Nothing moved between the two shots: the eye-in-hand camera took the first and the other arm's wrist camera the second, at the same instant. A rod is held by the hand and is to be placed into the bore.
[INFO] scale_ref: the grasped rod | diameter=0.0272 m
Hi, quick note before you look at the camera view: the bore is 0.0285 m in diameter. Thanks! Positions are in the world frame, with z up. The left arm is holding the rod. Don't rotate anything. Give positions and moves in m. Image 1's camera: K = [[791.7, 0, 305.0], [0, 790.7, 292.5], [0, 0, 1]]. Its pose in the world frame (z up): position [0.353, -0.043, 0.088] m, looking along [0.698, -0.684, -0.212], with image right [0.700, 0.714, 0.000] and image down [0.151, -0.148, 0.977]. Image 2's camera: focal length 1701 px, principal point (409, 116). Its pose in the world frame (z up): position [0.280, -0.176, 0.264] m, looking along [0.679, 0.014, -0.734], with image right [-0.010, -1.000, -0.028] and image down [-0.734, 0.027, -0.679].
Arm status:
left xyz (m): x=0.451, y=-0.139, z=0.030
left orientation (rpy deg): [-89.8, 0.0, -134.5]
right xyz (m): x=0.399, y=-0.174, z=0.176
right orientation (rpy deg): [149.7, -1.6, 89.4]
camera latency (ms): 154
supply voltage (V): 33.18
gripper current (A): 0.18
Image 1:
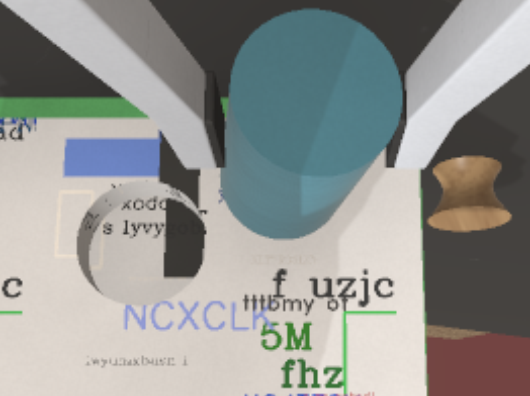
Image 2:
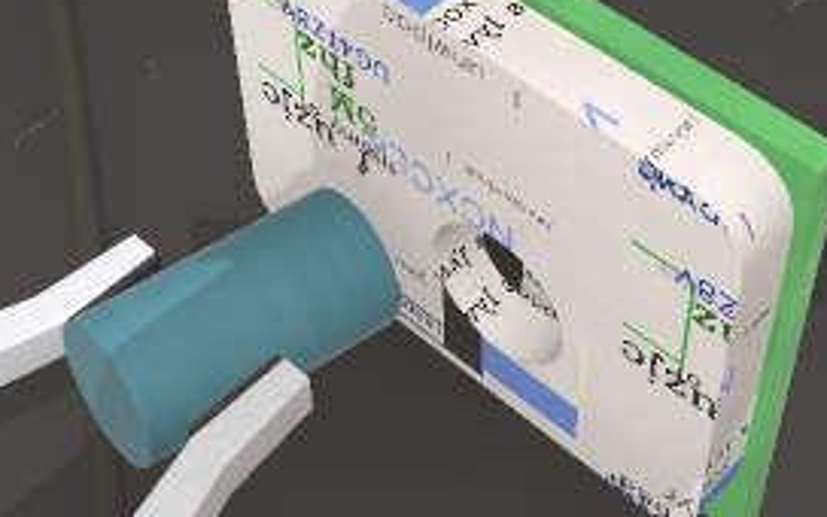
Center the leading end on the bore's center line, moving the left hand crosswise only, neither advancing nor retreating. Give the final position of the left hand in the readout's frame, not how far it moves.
x=0.429, y=-0.161, z=0.043
